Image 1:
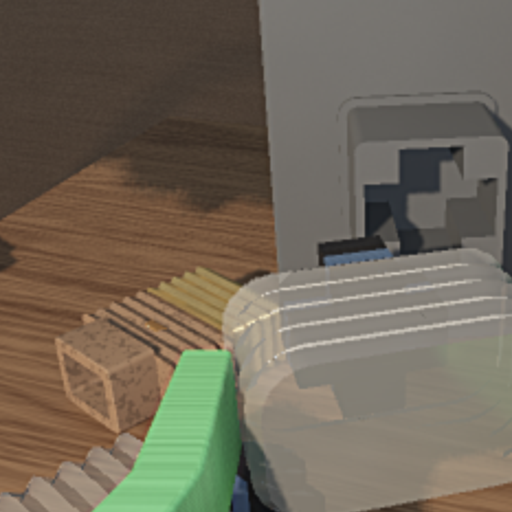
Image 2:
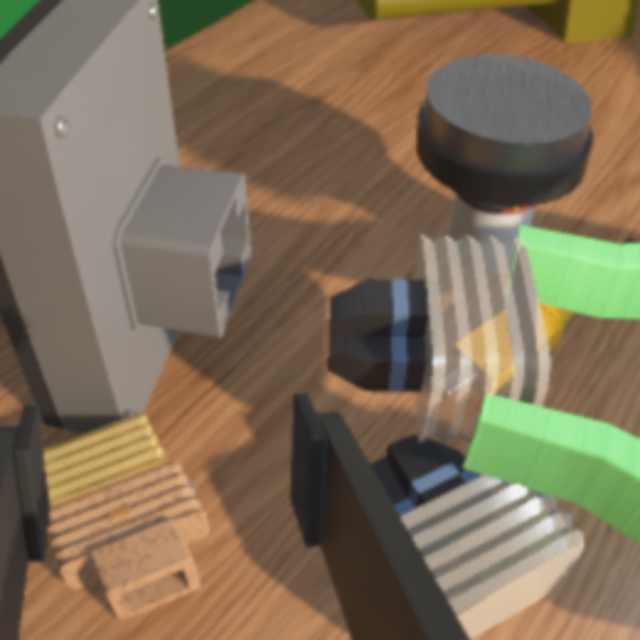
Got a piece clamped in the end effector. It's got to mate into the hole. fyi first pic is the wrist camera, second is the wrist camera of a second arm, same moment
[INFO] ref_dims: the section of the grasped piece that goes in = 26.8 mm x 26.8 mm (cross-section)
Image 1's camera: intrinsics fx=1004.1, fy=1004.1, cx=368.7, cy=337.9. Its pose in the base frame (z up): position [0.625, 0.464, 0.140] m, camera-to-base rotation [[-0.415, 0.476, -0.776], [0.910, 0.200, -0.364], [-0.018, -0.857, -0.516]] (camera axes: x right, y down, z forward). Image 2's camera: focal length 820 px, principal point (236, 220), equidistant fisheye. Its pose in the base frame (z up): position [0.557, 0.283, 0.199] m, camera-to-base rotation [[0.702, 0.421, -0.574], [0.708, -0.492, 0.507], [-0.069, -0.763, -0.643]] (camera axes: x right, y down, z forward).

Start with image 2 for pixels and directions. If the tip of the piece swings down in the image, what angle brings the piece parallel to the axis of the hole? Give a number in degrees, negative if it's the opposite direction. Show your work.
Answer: Tip at (328, 333)
30 mm back along its center line: (450, 335)
If it were straight, that would be at (450, 350)
The difference has a component of 14.2 px up in the image
At about 4.12 px/mm, that's 14.2 / 4.12 = 3.4 mm
Its rear end leans asin(3.4 / 30) = 7° that way, so its tip points down in the image
=> -7

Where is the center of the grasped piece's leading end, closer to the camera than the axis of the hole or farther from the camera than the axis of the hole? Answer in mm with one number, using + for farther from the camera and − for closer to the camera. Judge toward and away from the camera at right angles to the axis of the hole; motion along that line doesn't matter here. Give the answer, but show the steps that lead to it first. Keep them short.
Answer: Image 2: tip at (328, 333), hole at (232, 255)
Image 1: tip at (339, 281), hole at (430, 211)
Let g be the gap along the axis, d the offset away from image 2's camera, and s the offset downward in image 2
s ≈ 16.2 mm
In image 2 it looks 25.9 mm out along the axis: 0.97 g + 0.25 d - 0.01 s = 25.9
In image 1 it looks 6.9 mm out along the axis: 0.43 g + 0.82 d + 0.39 s = 6.9
Solving: g = 30.9 mm, d = -15.5 mm
=> -15.5

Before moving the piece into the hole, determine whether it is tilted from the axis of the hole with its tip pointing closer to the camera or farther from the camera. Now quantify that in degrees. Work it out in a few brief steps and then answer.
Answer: If it were straight, the piece would be seen about 83° from end-on
It's seen about 90° from end-on
Its rear end leans 90 - 83 = 7° farther from the camera, so its tip points closer to the camera
=> closer, 7°
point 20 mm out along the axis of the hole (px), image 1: (444, 250)
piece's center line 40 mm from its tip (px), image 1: (396, 395)
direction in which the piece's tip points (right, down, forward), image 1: [-0.26, -0.50, 0.83]
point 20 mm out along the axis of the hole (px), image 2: (304, 265)
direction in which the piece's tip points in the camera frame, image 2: [-0.99, -0.02, 0.12]
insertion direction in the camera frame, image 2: [-0.96, -0.12, 0.25]
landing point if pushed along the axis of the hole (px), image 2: (208, 314)
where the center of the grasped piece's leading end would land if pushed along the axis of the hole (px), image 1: (330, 216)
